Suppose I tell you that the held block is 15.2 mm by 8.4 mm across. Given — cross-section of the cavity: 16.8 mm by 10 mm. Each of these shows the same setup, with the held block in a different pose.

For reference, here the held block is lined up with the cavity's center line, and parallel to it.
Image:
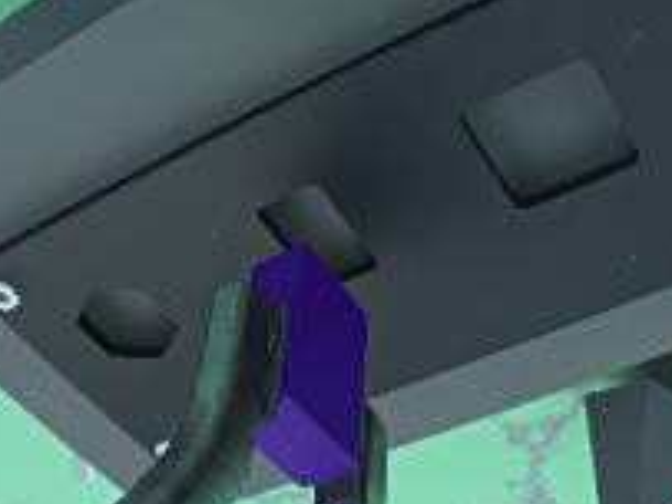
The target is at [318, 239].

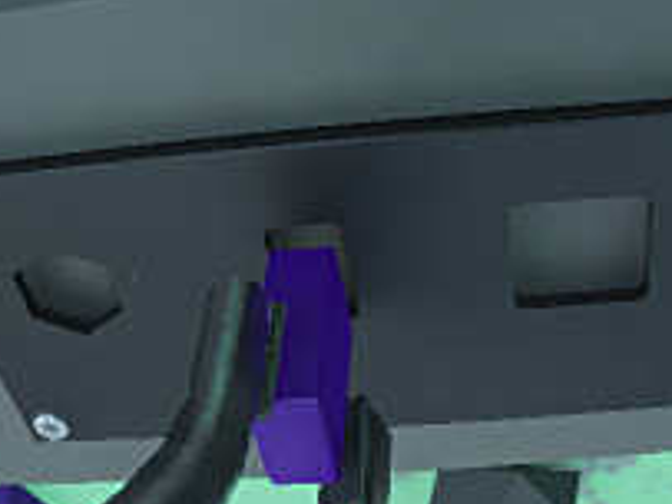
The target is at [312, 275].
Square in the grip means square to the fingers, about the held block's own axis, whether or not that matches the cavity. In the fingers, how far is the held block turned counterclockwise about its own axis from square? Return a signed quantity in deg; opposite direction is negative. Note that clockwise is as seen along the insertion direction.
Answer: -22.9
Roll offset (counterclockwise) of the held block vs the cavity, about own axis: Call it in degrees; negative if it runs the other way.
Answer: 0.0

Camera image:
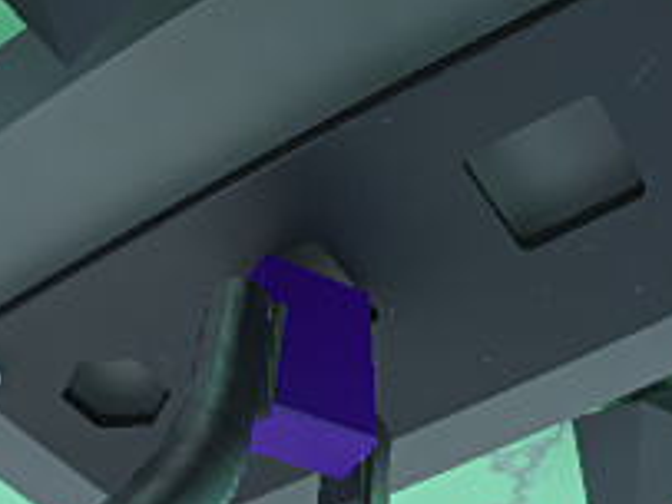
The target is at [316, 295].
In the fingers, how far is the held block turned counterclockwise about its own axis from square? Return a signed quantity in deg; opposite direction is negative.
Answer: 29.3
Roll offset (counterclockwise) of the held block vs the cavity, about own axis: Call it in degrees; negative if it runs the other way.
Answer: 29.2

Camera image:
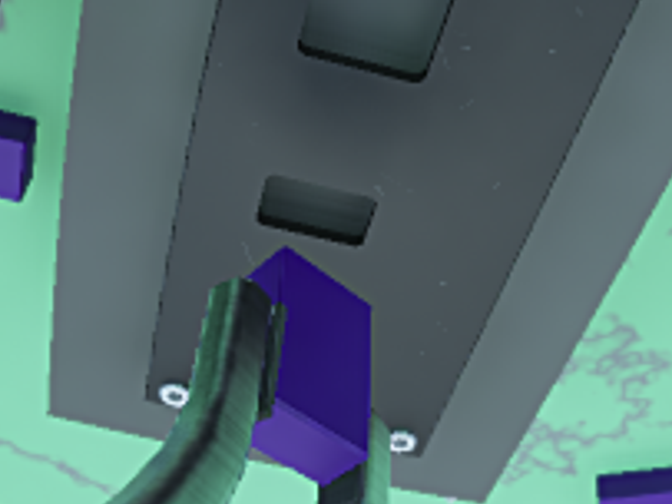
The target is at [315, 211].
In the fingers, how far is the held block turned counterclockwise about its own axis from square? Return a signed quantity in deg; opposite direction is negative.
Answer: 14.8
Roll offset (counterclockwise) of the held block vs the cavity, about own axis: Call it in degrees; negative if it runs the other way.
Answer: -29.0

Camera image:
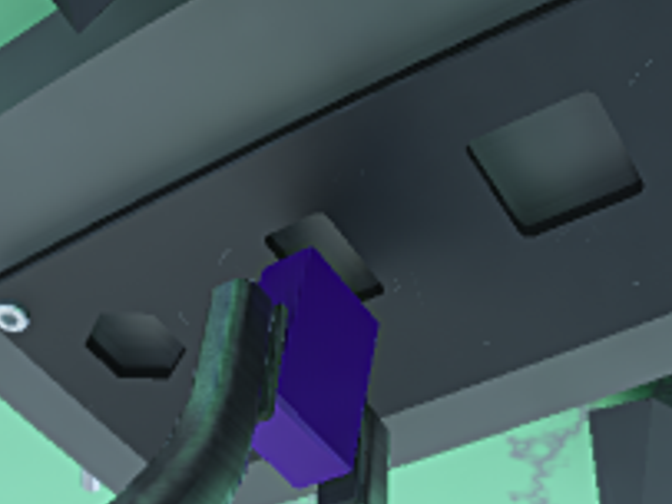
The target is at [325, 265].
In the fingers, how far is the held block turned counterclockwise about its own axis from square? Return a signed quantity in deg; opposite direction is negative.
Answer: 3.5
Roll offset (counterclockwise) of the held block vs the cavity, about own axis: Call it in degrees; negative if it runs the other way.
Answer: 3.4

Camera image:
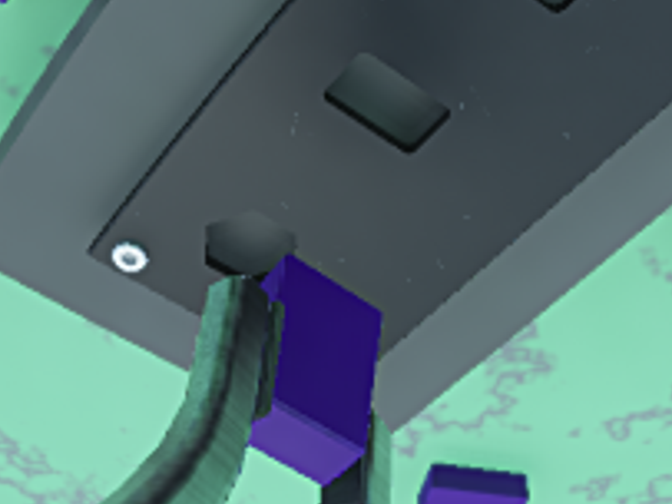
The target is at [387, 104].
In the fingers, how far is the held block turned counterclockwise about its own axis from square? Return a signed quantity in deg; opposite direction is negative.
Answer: 22.6
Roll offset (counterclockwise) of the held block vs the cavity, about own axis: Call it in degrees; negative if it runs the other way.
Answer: 2.1

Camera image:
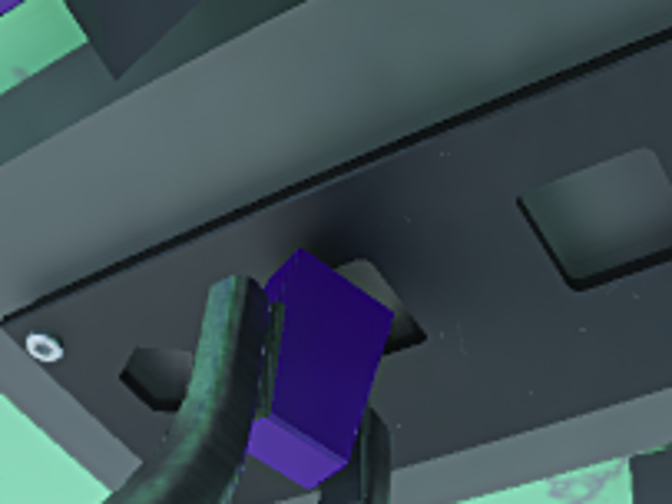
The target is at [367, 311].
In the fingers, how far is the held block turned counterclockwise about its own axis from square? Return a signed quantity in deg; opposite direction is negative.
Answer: 23.6
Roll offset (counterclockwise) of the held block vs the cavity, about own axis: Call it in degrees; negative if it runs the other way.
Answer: 23.2

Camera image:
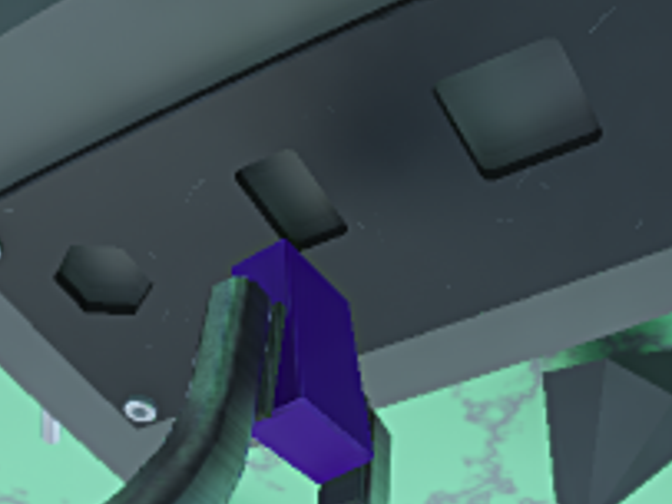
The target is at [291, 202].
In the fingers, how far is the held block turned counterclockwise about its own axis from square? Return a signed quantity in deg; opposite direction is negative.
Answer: 0.5
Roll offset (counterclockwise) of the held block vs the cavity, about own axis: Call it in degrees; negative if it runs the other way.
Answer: 2.8
